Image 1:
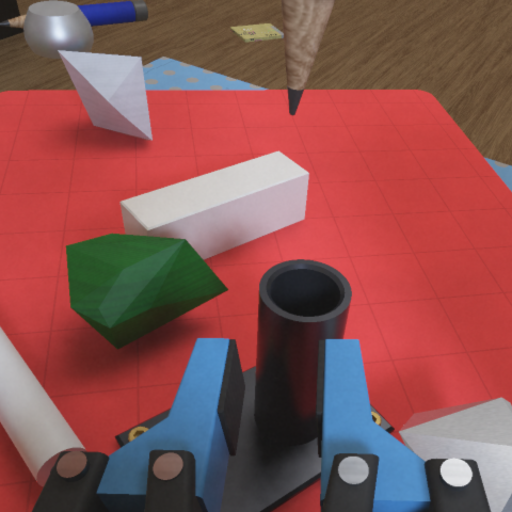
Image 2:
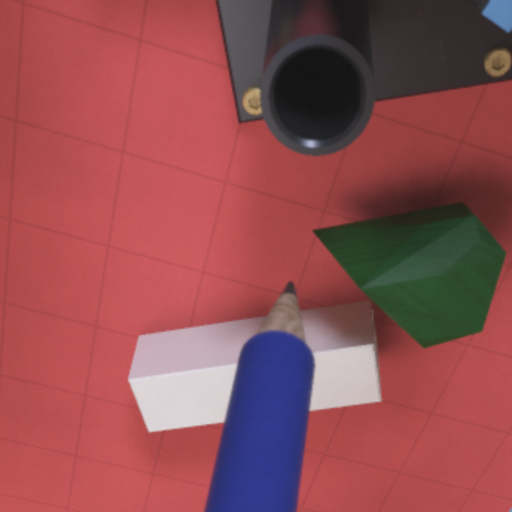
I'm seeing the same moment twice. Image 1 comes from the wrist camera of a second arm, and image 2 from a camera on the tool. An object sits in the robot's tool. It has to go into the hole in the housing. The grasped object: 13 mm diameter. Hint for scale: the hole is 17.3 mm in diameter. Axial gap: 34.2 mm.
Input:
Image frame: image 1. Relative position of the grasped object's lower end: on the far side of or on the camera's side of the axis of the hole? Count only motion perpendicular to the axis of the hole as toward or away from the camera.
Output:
Far side
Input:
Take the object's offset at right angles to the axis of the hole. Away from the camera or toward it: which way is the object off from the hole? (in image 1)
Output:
away
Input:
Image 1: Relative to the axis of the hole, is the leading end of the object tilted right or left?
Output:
Left
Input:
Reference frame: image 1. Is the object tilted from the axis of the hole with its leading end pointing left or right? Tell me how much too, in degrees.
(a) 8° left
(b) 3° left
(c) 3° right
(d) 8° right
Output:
b
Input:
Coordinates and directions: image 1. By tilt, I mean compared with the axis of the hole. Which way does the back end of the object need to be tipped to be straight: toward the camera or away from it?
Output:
The back end needs to be tipped toward the camera.
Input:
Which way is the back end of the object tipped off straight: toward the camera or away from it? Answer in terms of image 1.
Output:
The back end is tipped away from the camera.
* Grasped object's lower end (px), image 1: [292, 114]
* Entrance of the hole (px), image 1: [305, 289]
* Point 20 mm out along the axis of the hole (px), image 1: [313, 220]
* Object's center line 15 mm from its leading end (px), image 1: [301, 43]
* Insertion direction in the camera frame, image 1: [-0.09, 0.70, 0.71]
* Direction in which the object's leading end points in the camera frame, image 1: [-0.14, 0.72, 0.68]
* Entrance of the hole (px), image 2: [317, 98]
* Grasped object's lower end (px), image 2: [290, 284]
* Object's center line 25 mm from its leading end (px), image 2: [276, 363]
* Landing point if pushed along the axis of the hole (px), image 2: [295, 198]
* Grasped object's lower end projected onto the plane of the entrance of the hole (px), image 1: [283, 237]
